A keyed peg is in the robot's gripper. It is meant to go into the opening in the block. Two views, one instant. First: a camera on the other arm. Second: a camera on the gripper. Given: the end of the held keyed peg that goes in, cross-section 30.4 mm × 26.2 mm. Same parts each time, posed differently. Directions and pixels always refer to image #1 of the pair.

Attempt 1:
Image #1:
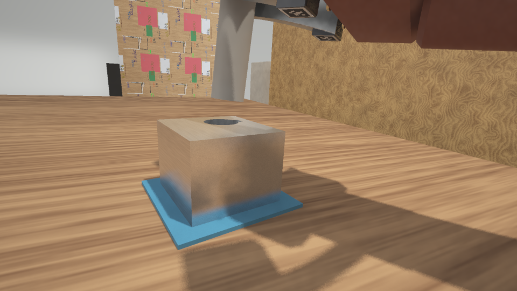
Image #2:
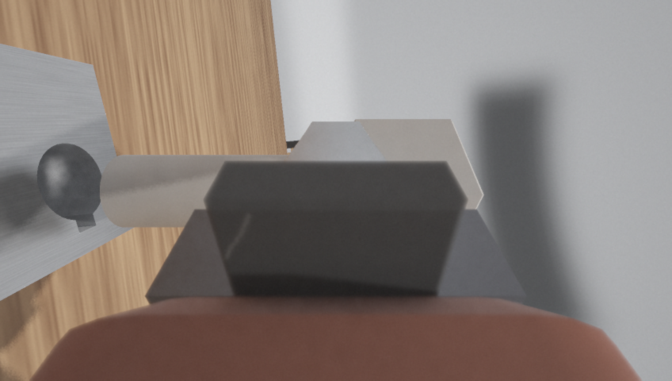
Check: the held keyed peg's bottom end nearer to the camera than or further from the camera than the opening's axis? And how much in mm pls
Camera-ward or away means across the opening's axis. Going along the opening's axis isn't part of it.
2 mm further

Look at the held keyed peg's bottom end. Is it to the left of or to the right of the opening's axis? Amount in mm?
5 mm right

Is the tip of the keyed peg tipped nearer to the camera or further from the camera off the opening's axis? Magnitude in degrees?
2 degrees nearer
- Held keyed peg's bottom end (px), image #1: (227, 99)
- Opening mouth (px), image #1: (221, 121)

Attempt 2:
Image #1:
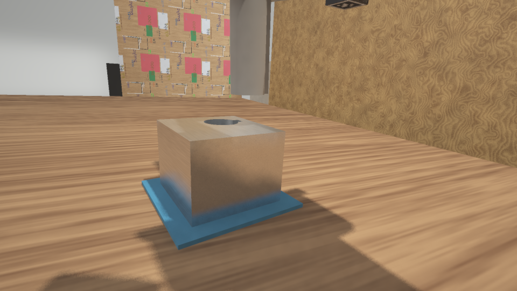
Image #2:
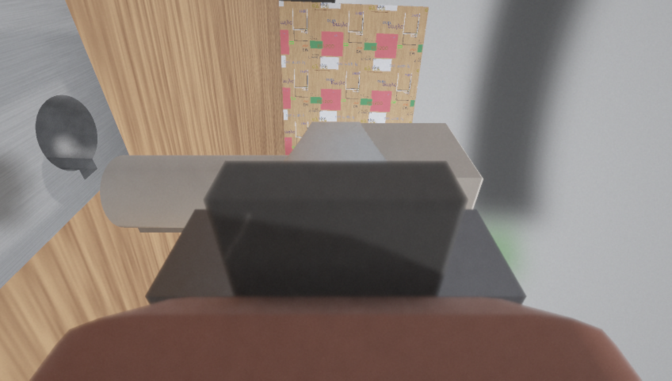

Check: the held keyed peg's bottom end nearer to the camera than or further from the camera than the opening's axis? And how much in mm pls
6 mm nearer

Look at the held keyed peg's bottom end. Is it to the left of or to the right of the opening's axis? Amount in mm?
20 mm right

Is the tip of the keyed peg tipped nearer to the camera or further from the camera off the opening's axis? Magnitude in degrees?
1 degree further
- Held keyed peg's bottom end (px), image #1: (247, 93)
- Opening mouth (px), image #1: (221, 121)

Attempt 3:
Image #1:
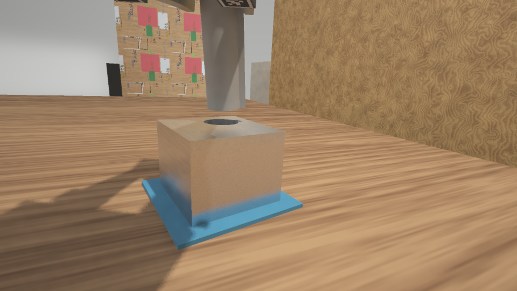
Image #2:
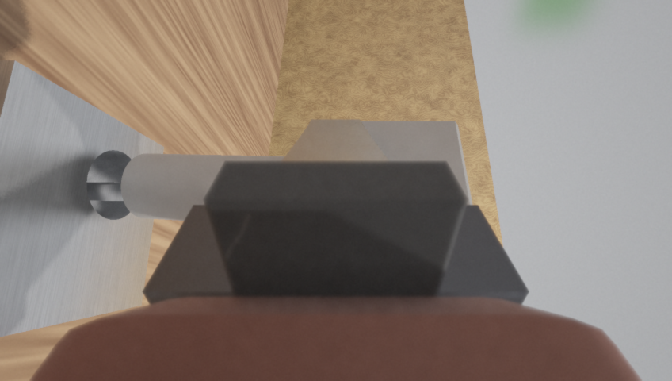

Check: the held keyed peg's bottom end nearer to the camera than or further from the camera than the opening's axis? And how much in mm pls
1 mm further

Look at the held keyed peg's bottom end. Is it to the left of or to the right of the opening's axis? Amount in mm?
2 mm right

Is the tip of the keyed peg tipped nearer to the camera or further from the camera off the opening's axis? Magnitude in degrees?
5 degrees further
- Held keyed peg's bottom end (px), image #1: (223, 107)
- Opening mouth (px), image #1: (221, 121)
